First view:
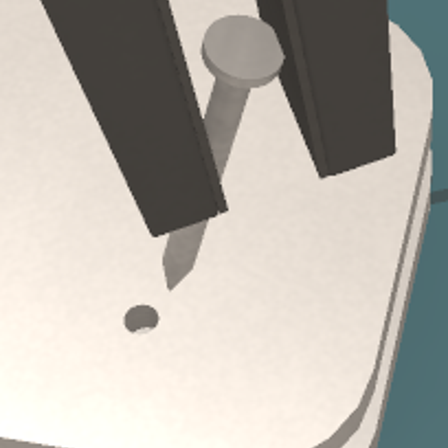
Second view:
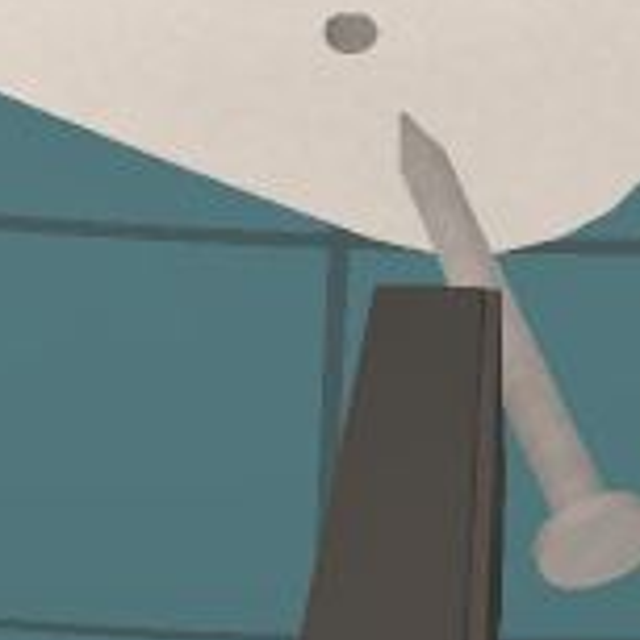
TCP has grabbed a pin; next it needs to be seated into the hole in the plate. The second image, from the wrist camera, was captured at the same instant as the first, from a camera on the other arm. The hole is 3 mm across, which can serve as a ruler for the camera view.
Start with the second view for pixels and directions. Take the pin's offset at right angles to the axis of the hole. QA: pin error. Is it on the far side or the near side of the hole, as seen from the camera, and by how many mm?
Far side, 1.5 mm

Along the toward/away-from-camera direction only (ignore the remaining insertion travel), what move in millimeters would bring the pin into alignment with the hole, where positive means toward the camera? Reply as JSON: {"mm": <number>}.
{"mm": 1.5}

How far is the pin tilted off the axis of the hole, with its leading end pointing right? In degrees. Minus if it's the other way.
-14.9

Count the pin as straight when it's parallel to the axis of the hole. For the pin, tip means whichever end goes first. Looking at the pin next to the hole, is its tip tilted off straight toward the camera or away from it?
Its tip is tilted off toward the camera.

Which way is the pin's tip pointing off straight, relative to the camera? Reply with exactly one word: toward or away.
toward
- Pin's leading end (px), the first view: [169, 288]
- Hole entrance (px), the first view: [141, 319]
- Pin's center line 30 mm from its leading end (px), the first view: [241, 55]
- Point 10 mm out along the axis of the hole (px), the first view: [127, 252]
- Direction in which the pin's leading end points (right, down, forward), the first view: [-0.19, 0.50, 0.84]
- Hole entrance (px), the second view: [350, 33]
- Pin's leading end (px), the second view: [402, 115]
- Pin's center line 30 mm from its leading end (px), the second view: [594, 534]
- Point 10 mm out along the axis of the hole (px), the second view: [351, 145]
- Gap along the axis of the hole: 5.6 mm
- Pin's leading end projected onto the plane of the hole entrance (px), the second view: [400, 53]
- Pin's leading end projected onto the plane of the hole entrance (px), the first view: [176, 325]

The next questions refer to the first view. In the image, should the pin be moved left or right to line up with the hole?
Left
